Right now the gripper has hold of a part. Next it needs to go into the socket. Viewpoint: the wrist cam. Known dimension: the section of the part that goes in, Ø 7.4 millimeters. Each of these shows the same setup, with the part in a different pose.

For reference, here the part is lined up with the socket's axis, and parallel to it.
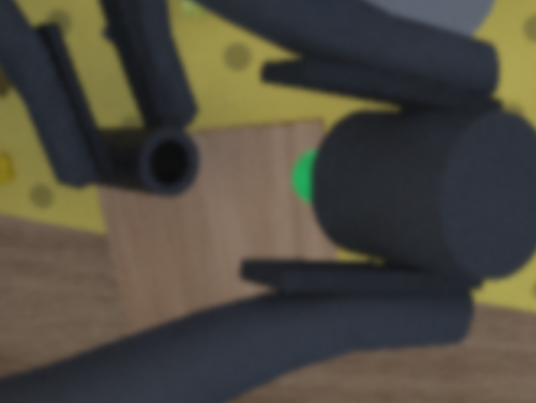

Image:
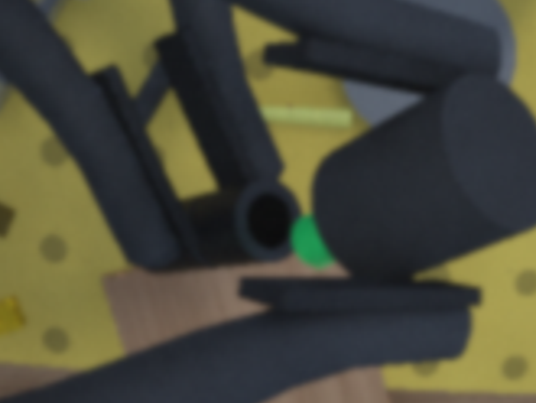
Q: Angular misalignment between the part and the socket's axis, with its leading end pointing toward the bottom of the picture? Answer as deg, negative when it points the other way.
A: 12
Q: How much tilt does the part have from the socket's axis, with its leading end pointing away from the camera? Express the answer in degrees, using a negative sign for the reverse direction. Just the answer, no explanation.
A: -3
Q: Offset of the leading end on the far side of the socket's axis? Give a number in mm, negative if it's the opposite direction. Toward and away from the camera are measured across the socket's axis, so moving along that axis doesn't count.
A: -1
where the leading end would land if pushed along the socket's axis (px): (270, 247)

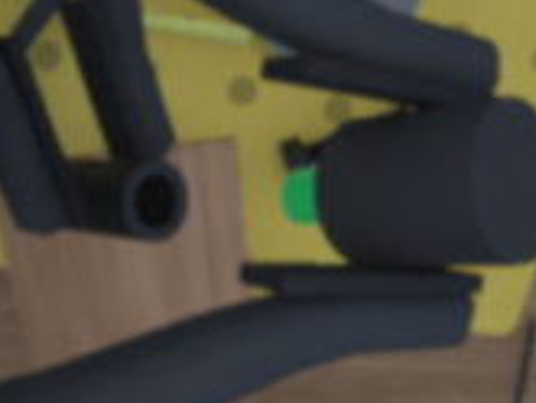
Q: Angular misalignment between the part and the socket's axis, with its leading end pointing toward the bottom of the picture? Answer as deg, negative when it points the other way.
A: 6
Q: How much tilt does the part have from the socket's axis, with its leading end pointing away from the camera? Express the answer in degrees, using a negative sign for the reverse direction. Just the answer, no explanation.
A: 0
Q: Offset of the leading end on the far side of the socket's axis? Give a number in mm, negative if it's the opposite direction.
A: 6
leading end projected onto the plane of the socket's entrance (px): (190, 190)

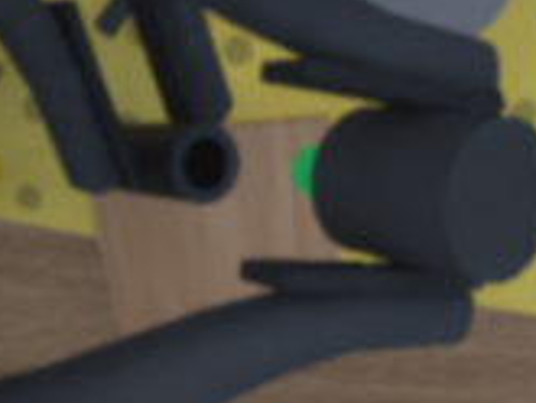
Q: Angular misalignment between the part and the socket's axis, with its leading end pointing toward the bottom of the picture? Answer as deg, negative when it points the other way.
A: -2
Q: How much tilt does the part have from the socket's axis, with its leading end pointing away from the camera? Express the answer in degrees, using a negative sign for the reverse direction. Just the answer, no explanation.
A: 0
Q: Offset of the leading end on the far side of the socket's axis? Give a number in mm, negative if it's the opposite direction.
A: 5
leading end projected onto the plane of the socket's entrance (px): (233, 163)

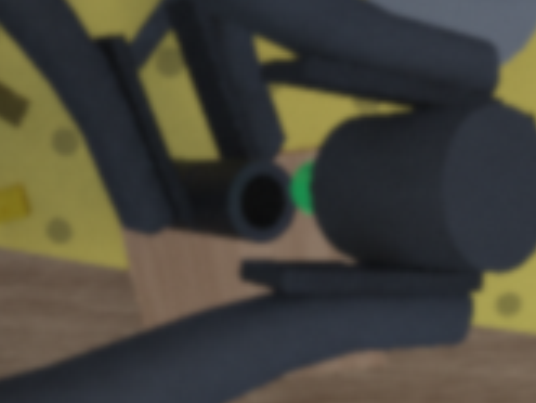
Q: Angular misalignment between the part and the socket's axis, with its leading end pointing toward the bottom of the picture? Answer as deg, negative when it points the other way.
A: 2
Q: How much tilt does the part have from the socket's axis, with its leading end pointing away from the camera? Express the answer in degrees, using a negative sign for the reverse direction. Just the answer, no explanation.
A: 0
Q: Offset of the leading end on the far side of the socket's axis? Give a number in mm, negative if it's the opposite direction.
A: 1
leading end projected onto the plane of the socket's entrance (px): (268, 185)

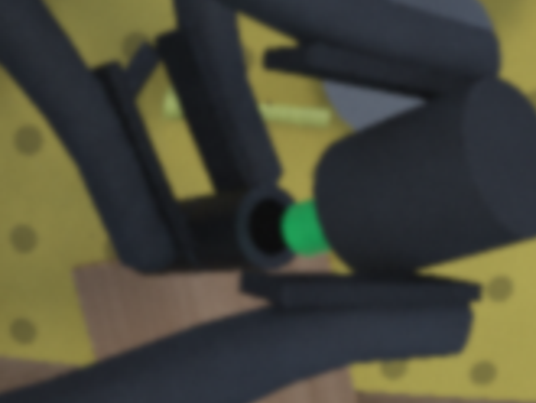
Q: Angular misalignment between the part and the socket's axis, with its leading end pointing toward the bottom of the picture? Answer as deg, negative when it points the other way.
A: 10
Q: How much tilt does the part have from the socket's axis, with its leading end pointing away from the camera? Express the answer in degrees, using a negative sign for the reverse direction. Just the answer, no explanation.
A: -5
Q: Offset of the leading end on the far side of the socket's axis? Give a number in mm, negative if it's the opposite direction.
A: -1
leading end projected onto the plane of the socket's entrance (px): (265, 234)

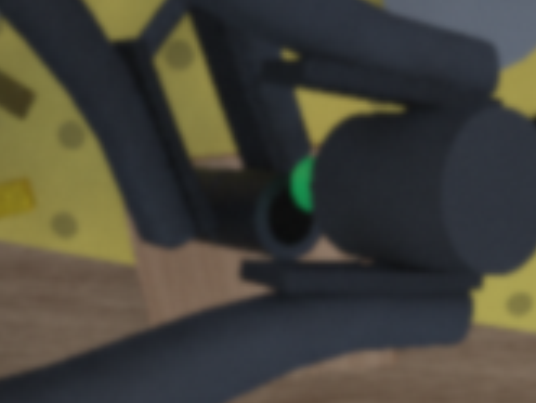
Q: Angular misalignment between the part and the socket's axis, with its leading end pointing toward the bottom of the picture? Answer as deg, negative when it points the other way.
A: 1
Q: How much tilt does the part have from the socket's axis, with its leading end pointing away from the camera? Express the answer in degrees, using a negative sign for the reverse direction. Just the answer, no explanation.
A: 0
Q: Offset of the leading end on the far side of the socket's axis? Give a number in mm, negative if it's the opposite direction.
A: 1
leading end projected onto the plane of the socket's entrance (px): (300, 182)

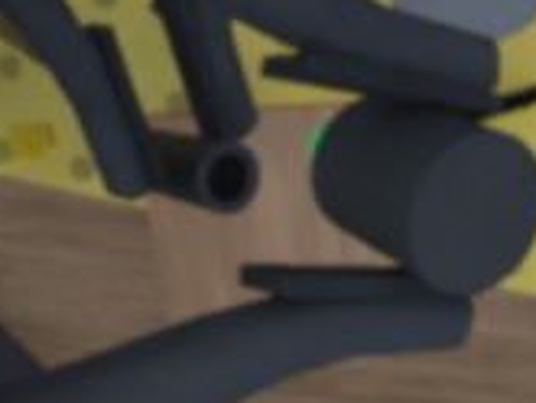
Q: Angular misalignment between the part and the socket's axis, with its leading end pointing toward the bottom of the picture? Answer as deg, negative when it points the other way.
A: -8
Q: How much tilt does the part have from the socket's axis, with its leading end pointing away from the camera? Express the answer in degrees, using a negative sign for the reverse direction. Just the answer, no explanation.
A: 5
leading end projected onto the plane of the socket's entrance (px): (234, 130)
